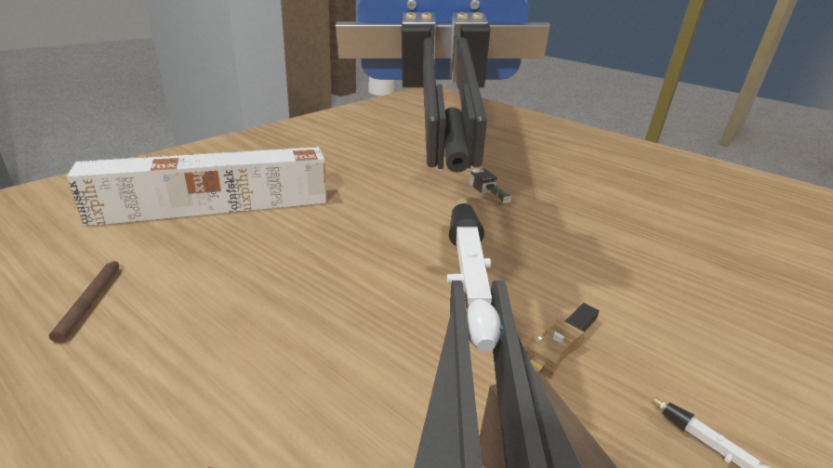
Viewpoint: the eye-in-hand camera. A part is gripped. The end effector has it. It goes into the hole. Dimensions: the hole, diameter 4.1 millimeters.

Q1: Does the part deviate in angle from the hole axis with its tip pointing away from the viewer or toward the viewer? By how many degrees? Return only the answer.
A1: 7° away
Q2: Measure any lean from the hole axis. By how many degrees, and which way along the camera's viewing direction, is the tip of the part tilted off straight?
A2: 7° away from the camera
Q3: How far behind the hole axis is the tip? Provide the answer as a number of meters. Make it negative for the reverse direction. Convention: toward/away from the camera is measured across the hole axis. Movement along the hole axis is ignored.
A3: -0.0031
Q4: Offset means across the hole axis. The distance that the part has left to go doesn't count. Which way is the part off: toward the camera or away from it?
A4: Toward the camera, 3.1 mm.
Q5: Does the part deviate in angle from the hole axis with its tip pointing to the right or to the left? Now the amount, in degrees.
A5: 1° left
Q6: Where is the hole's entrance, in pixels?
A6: (458, 162)
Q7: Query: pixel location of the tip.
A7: (461, 202)
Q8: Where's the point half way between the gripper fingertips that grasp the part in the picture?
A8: (475, 288)
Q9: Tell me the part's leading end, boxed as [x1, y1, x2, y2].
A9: [455, 198, 466, 207]
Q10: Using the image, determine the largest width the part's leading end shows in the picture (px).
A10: 11
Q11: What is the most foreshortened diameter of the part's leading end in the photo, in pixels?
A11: 10
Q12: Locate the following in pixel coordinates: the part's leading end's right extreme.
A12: (466, 202)
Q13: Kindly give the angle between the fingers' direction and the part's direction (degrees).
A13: 14
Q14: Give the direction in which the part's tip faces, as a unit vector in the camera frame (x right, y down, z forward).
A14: [-0.01, -0.55, 0.83]
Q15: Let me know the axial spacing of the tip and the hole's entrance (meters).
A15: 0.0282
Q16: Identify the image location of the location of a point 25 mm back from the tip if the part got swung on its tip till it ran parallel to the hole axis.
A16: (468, 257)
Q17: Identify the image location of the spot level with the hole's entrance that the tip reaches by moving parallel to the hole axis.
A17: (455, 155)
